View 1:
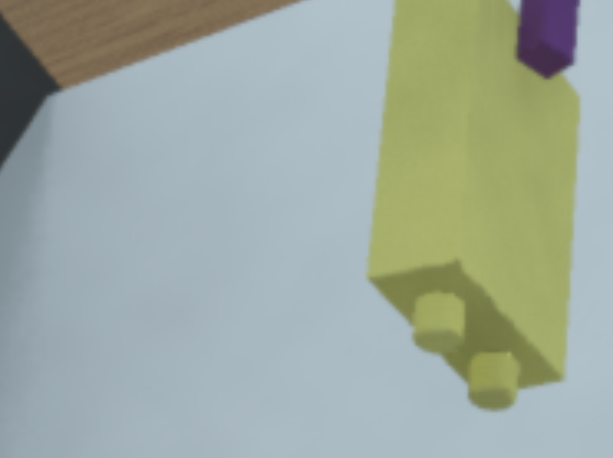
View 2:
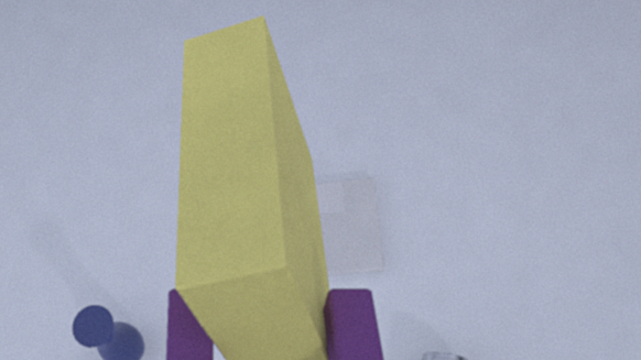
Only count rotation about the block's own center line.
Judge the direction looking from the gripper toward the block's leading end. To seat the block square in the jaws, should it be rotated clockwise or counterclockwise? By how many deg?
Clockwise, 20 degrees
